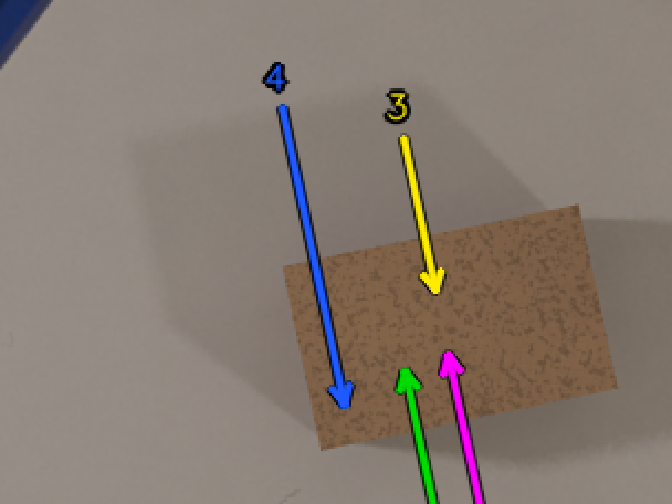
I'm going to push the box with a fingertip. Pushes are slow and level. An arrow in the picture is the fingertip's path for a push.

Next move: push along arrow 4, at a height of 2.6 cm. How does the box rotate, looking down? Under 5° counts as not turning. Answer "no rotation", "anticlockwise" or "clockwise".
anticlockwise
